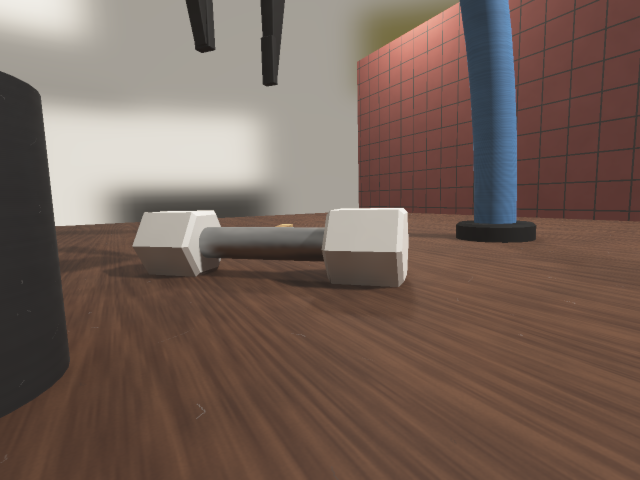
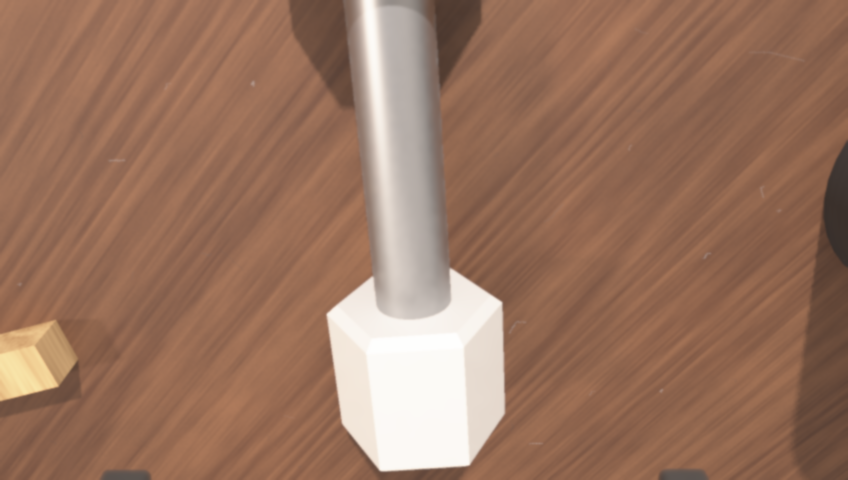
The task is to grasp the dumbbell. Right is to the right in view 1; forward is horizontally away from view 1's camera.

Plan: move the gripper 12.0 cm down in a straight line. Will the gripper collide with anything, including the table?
No
